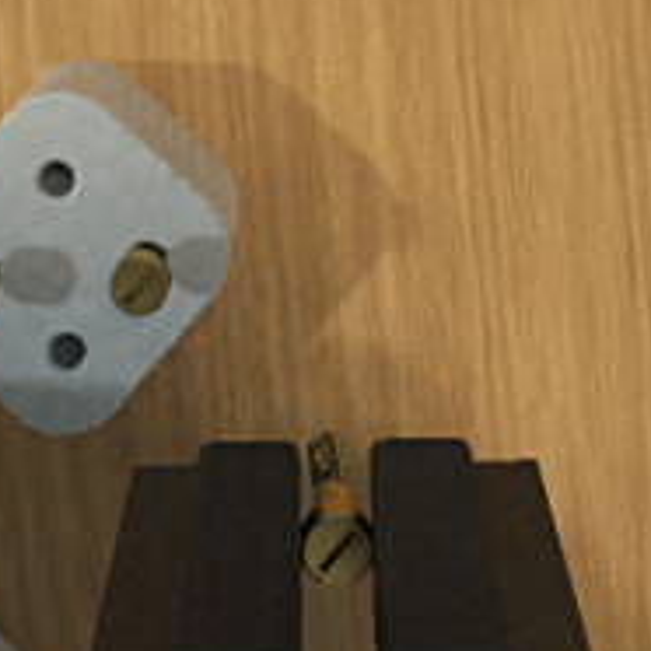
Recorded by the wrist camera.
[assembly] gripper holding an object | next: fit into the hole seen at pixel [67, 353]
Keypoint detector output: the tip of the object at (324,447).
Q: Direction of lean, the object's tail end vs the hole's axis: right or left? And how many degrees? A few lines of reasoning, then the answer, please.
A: Tip at (324,447)
10 mm back along its center line: (331,499)
If it were straight, that would be at (323,500)
The difference has a component of 7.4 px right
At about 12.19 px/mm, that's 7.4 / 12.19 = 0.6 mm
Its tail end leans asin(0.6 / 10) = 3° that way, so its tip points left
Answer: right, 3°

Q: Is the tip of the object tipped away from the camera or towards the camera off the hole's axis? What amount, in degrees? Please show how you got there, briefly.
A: Tip at (324,447)
10 mm back along its center line: (331,499)
If it were straight, that would be at (323,500)
The difference has a component of 1.8 px towards the camera
At about 12.23 px/mm, that's 1.8 / 12.23 = 0.1 mm
Its tail end leans asin(0.1 / 10) = 1° that way, so its tip points away from the camera
Answer: away, 1°

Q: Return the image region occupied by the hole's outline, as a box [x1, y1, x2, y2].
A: [49, 334, 86, 372]

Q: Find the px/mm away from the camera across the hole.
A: 10.2

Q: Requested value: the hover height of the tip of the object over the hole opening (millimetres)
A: 17.5 mm

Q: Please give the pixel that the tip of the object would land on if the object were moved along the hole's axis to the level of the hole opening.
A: (325,369)

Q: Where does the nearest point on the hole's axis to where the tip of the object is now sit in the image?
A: (36,428)

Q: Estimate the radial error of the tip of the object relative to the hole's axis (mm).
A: 25.5 mm
